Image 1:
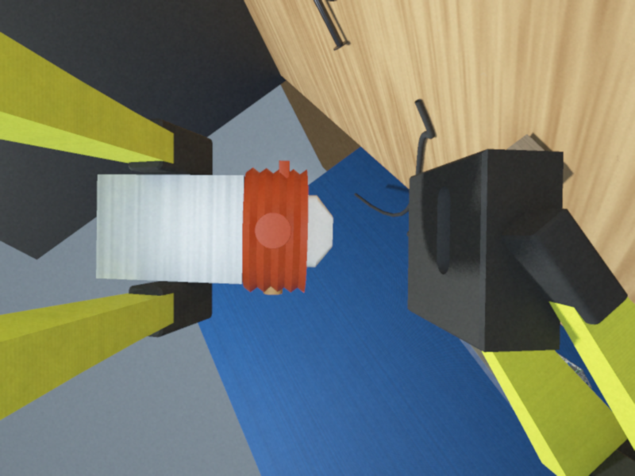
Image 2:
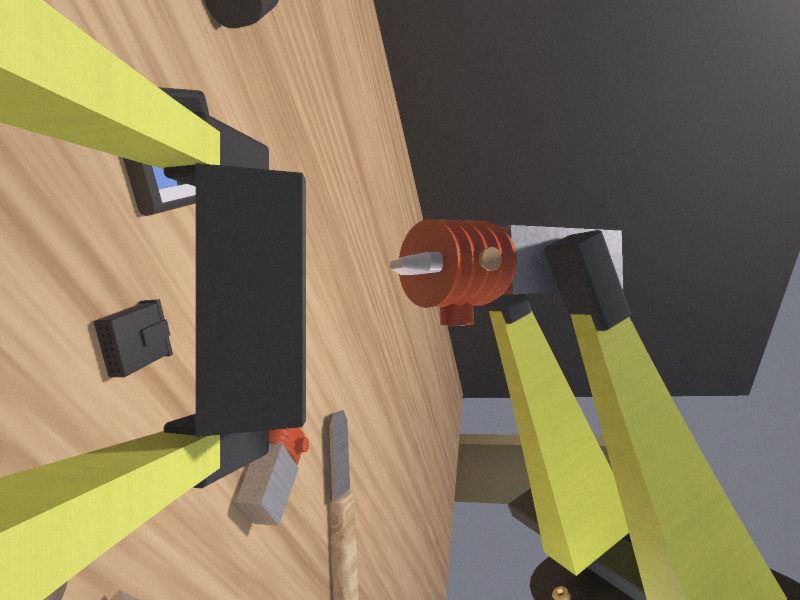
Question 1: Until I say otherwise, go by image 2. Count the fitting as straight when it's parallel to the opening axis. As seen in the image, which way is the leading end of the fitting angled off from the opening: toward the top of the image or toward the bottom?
bottom
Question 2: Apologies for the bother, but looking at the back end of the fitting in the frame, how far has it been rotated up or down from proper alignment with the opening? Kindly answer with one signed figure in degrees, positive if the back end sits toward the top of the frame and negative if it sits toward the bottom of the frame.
+2°
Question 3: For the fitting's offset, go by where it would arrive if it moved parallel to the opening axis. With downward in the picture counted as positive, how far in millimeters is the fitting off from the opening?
-11 mm
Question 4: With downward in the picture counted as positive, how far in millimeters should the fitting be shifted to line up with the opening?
+11 mm
